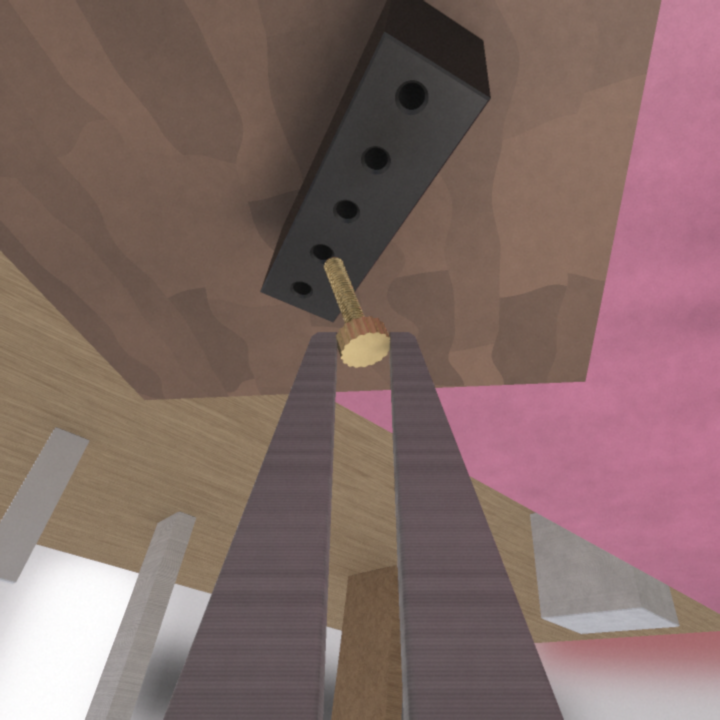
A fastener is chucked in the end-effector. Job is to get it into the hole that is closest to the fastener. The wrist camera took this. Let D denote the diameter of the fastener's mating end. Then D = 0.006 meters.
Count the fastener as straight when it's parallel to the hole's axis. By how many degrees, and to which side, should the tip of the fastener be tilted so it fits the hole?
22° to the right
